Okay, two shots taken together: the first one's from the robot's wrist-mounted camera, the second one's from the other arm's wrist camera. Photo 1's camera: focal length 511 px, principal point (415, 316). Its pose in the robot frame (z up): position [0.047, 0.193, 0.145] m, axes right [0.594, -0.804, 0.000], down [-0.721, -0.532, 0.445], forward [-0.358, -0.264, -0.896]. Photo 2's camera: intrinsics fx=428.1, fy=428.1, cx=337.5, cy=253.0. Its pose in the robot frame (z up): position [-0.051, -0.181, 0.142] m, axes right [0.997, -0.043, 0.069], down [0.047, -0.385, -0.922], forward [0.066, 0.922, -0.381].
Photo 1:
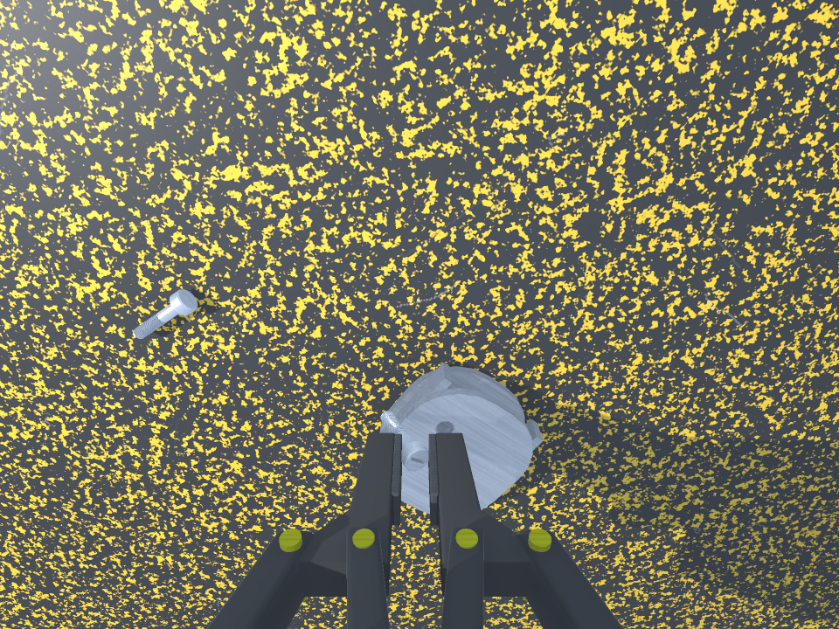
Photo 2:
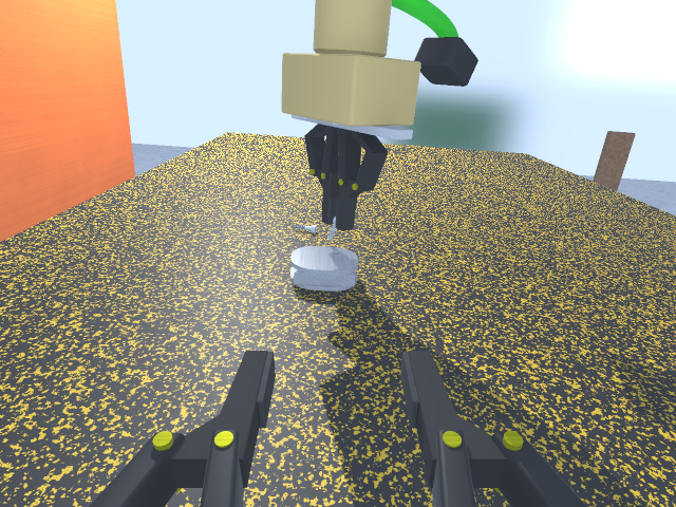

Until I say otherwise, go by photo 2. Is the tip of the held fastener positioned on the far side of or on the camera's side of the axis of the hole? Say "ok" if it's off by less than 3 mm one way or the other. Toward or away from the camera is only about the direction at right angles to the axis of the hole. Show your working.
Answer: Photo 2: tip at (329, 238), hole at (335, 252)
Photo 1: tip at (386, 415), hole at (445, 429)
Let g be the gap along the axis, d the offset away from photo 2's camera, and s the offset to the right in photo 2
s ≈ -5.2 mm
In photo 2 it looks 11.2 mm out along the axis: 0.92 g + 0.38 d = 11.2
In photo 1 it looks -5.2 mm out along the axis: 0.63 g - 0.55 d - 0.55 s = -5.2
Solving: g = 4.2 mm, d = 19.4 mm
Final answer: Far side
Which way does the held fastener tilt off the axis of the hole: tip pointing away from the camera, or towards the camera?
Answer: Away
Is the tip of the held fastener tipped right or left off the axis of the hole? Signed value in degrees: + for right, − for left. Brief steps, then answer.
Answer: Tip at (329, 238)
10 mm back along its center line: (333, 229)
If it were straight, that would be at (330, 226)
The difference has a component of 3.5 px right
At about 1.26 px/mm, that's 3.5 / 1.26 = 2.8 mm
Its rear end leans asin(2.8 / 10) = 16° that way, so its tip points left
Final answer: -16
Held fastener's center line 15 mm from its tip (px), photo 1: (407, 445)
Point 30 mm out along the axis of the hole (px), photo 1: (451, 502)
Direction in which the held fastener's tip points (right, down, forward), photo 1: [-0.44, -0.40, 0.80]
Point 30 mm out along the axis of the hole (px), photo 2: (337, 215)
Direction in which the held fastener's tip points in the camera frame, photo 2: [-0.34, 0.68, 0.65]
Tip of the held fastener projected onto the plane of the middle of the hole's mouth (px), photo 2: (329, 243)
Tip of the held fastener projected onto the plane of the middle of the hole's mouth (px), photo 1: (387, 407)
